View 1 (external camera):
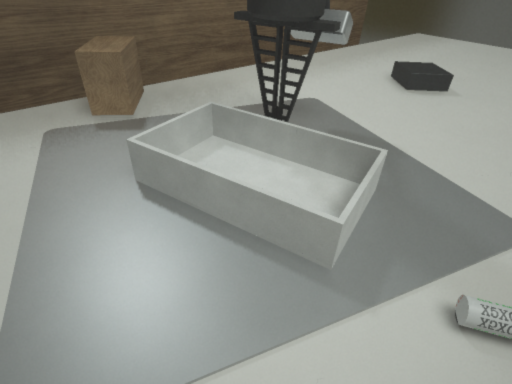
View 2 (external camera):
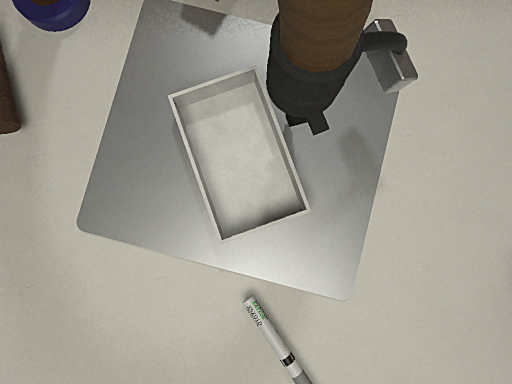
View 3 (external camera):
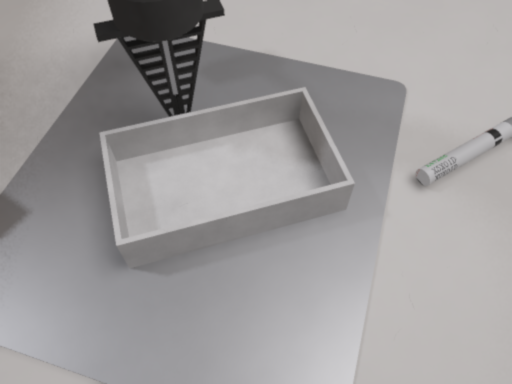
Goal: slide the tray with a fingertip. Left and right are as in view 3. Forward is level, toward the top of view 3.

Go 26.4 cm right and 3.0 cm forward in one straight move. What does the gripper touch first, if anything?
The tray
